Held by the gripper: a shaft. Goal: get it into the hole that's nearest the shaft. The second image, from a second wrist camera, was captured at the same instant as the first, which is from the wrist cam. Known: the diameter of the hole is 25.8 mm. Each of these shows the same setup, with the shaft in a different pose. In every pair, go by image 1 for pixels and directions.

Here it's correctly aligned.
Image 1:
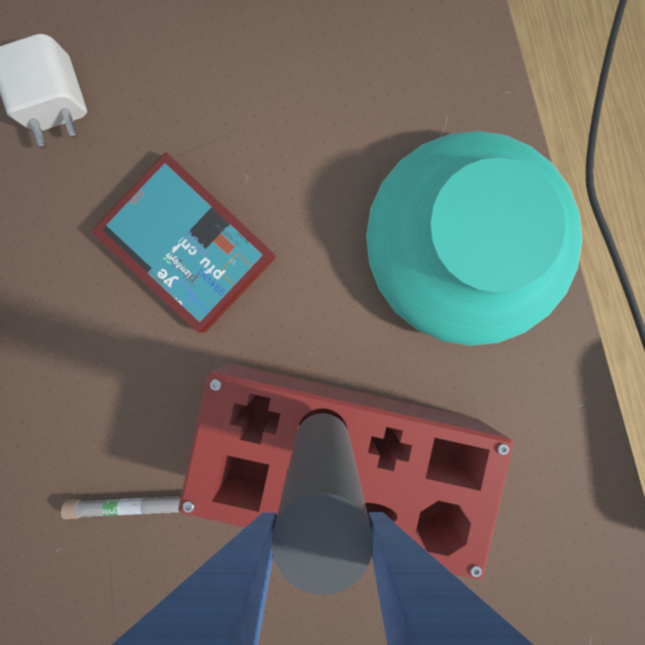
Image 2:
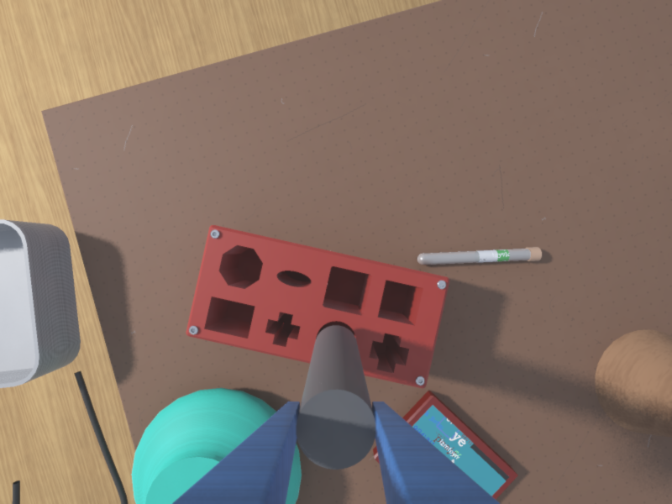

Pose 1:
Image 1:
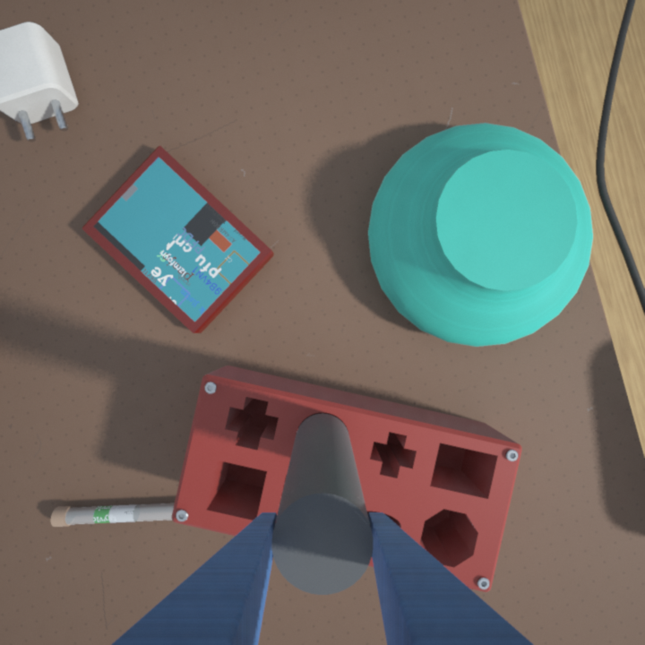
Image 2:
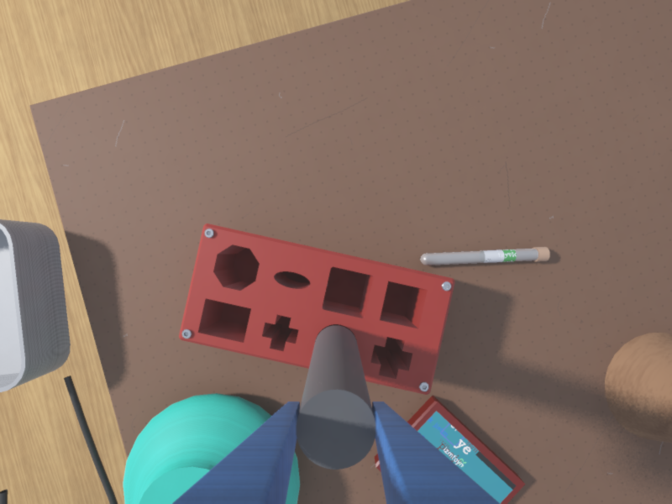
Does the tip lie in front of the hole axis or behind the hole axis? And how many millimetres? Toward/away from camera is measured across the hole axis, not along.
0.0 mm
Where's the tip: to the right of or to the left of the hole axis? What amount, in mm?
0.0 mm
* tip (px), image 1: x=322, y=440
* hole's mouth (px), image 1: x=322, y=439
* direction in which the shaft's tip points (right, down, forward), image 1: [0.00, 0.00, 1.00]

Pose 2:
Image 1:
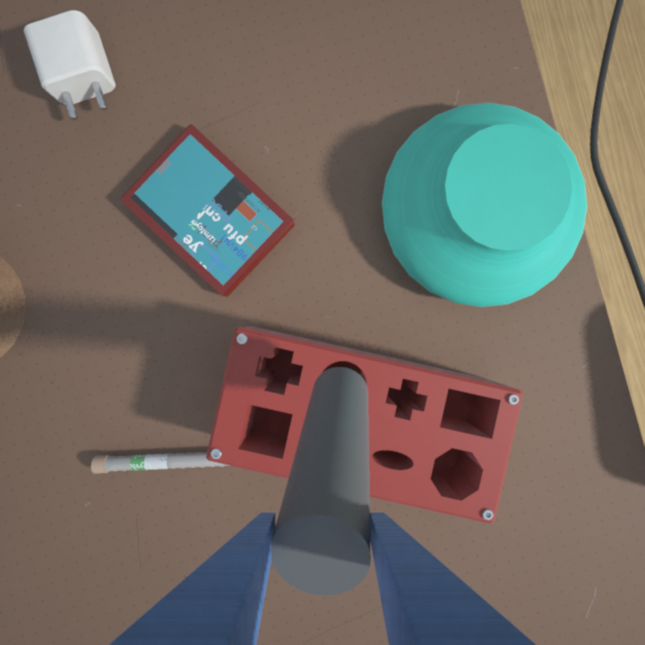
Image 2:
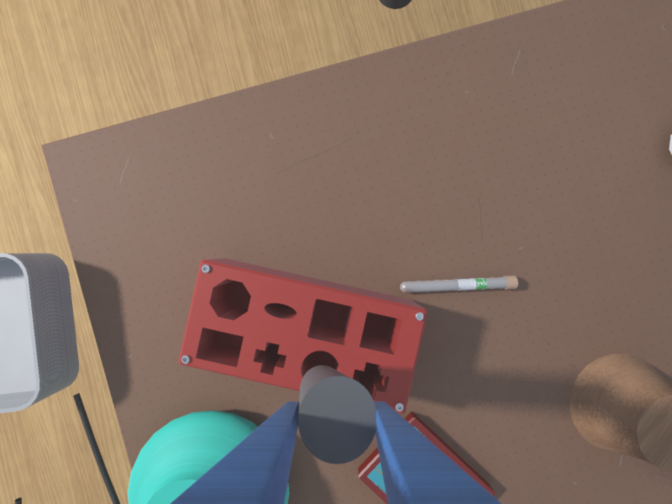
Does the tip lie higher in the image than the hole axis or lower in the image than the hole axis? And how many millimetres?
0.7 mm higher
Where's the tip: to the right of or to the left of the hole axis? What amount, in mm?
2.5 mm left
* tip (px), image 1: x=340, y=392
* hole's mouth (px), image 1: x=342, y=385
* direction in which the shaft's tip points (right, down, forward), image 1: [0.10, -0.29, 0.95]

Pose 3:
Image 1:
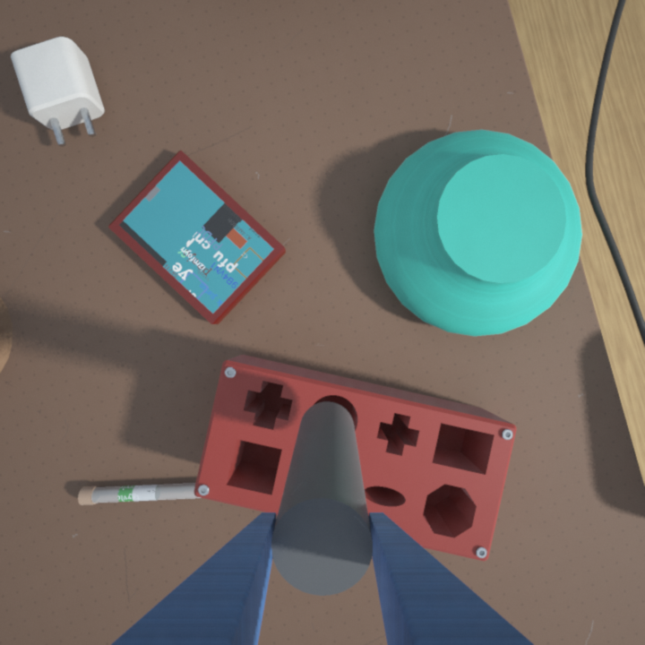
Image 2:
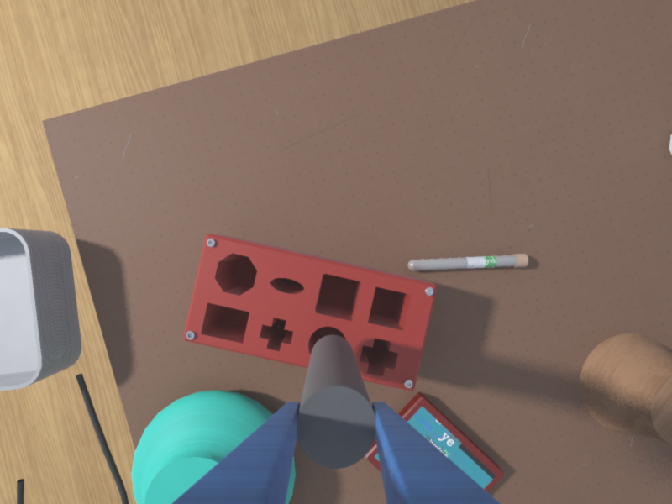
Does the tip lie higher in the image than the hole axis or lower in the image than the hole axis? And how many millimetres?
0.5 mm higher
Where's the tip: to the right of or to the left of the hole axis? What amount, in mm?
3.4 mm left
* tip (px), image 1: x=326, y=428
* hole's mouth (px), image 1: x=333, y=419
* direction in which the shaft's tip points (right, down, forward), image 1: [0.02, -0.07, 1.00]

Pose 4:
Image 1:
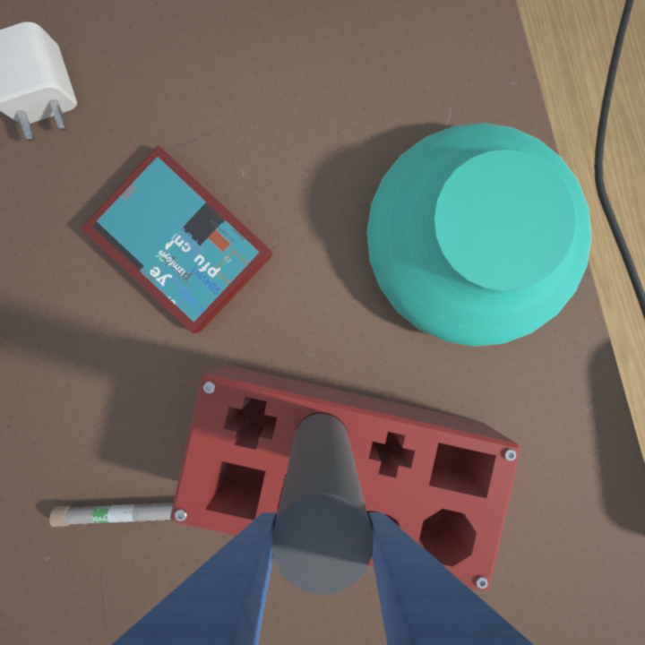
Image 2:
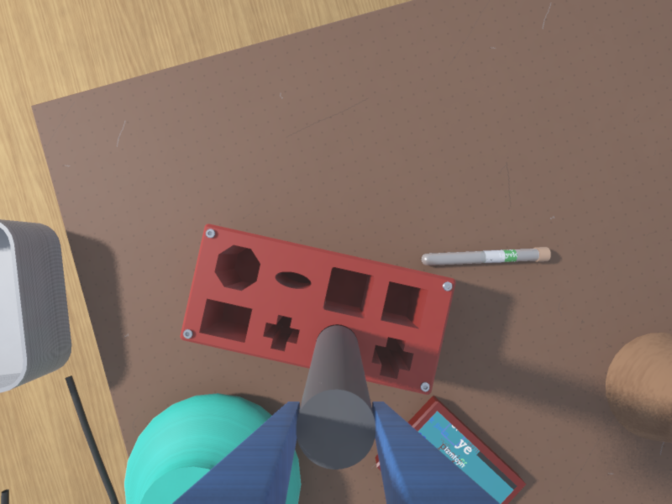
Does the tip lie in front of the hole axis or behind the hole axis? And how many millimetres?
0.0 mm
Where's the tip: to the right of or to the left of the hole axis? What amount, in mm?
0.0 mm
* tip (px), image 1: x=321, y=440
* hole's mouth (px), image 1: x=321, y=438
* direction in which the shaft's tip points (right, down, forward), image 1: [-0.01, 0.00, 1.00]
